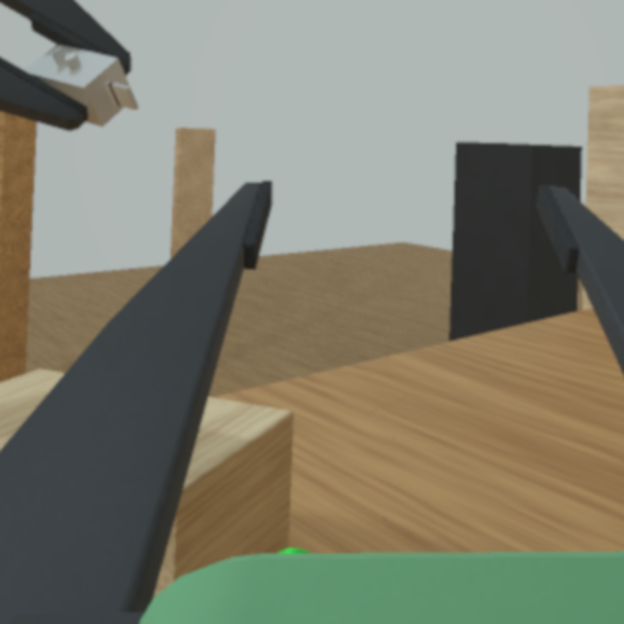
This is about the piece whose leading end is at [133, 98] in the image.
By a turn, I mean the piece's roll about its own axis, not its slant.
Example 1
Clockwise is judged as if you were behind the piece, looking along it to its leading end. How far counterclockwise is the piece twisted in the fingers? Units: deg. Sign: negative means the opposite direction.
+6
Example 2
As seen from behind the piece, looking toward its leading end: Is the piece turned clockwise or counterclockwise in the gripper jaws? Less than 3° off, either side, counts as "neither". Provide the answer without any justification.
counterclockwise
